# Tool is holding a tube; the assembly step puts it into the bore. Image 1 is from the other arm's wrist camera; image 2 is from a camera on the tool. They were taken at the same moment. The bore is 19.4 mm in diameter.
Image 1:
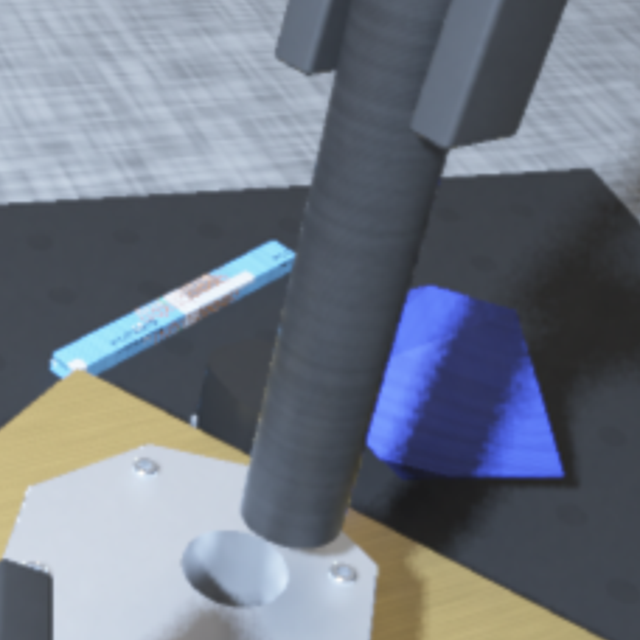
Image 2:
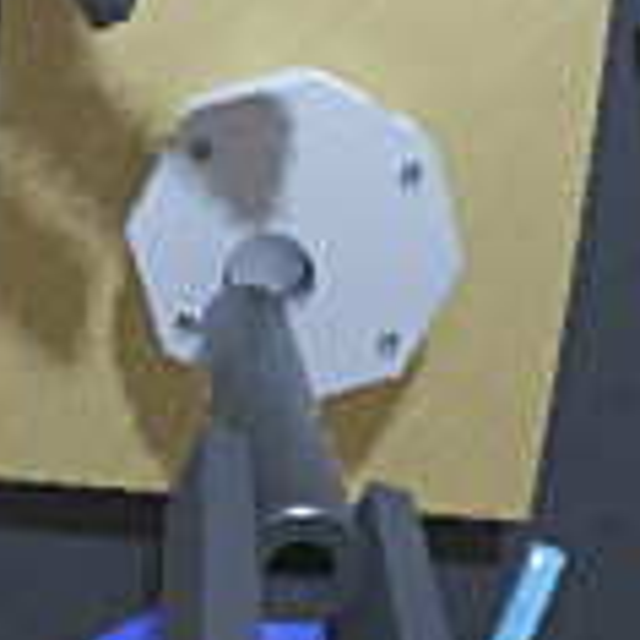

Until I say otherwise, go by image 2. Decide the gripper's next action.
Swing the tube's back end 2.5° to the left and 4.5° toward the top of the picture, pivoting on its tip. Shift the tube 5.5 mm to the right and 8.2 mm toward the top of the picture. Then slide it straight in.
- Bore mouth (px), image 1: [234, 567]
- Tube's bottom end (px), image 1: [291, 515]
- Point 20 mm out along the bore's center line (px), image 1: [255, 487]
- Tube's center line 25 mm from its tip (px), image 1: [320, 399]
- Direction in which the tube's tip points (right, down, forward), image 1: [-0.09, 0.75, 0.65]
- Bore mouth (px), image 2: [269, 277]
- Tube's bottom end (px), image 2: [244, 328]
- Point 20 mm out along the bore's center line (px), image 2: [275, 301]
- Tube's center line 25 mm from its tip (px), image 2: [255, 374]
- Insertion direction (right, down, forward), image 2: [-0.01, -0.33, 0.95]
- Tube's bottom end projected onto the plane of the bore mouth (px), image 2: [242, 316]
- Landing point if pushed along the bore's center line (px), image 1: [280, 553]
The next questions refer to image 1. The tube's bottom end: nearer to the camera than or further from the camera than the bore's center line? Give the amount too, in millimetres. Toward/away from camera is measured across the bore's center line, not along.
6.6 mm further
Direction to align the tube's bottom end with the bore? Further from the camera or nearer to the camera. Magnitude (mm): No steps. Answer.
6.6 mm nearer
